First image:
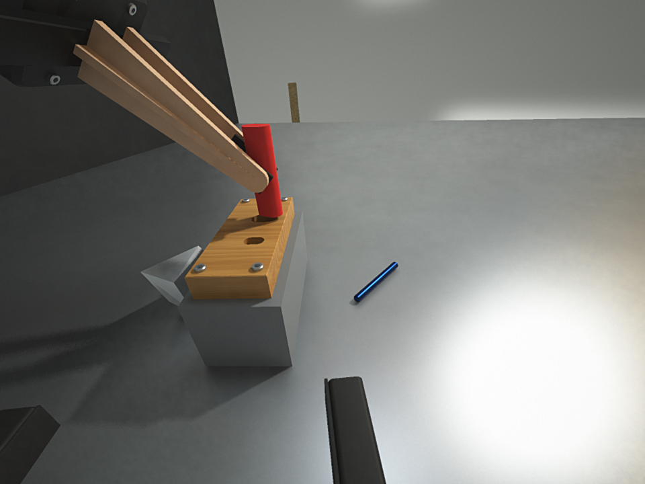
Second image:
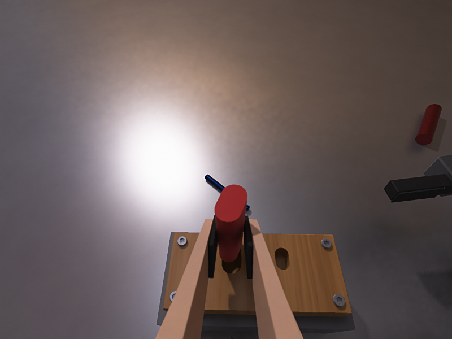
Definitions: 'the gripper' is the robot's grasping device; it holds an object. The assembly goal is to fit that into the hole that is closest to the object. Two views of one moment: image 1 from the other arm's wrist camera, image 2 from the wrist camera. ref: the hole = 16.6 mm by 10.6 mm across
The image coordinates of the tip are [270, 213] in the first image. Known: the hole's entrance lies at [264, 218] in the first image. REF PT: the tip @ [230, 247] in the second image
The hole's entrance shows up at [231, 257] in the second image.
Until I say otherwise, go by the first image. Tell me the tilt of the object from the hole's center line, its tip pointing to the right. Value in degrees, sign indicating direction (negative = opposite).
0

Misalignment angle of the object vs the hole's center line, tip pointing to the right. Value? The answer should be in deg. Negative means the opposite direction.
0

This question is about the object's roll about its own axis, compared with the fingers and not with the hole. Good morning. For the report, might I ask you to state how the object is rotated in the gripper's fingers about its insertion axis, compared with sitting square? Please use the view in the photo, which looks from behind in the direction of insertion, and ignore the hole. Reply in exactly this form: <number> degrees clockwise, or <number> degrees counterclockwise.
22 degrees clockwise

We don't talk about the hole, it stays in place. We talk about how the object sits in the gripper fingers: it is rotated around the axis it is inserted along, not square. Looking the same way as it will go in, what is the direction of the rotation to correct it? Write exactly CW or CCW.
CCW

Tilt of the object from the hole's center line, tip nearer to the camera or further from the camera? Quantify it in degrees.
0°

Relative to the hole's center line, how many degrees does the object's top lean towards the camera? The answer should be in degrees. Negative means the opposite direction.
0

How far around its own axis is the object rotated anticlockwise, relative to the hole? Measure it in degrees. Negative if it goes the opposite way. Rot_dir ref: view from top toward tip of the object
-22

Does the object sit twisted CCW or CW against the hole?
It sits twisted 22° CW.
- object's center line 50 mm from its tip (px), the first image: [255, 127]
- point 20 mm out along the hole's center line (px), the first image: [258, 188]
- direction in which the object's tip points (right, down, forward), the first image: [0.06, 0.84, 0.54]
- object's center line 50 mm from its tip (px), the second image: [231, 203]
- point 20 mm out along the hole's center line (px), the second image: [231, 245]
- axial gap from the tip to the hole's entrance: 3.0 mm
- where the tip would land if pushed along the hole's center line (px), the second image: [230, 249]
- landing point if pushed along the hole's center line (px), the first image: [271, 217]
